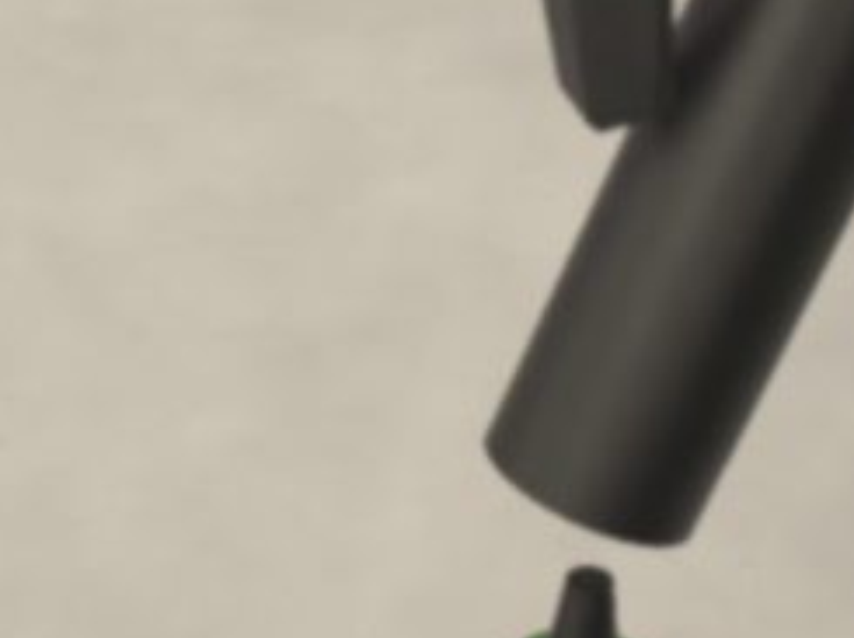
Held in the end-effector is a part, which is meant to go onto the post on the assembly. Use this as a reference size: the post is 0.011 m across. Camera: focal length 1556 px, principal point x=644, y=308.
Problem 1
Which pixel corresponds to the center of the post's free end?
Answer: x=590, y=579

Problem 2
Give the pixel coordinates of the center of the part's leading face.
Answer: x=586, y=488

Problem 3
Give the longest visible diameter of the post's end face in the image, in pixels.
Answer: 50

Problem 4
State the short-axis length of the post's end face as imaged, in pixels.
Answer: 29

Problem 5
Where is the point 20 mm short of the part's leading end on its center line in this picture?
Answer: x=721, y=209

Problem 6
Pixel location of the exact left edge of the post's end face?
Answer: x=564, y=576

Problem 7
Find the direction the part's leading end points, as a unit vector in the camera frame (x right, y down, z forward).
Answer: [-0.42, 0.88, 0.21]

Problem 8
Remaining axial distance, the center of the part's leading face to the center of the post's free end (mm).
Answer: 6.1 mm

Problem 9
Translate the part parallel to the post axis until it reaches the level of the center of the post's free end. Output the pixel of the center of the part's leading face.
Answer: x=579, y=567

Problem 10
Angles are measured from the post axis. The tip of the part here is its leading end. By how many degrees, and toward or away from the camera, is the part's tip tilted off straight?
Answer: 12 degrees, toward the camera.

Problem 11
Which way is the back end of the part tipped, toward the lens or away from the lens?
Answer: Away from the lens

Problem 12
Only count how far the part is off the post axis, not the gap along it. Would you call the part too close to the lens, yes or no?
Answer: No

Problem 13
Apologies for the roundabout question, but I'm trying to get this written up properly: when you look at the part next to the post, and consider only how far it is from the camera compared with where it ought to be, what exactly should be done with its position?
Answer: Move it closer to the camera
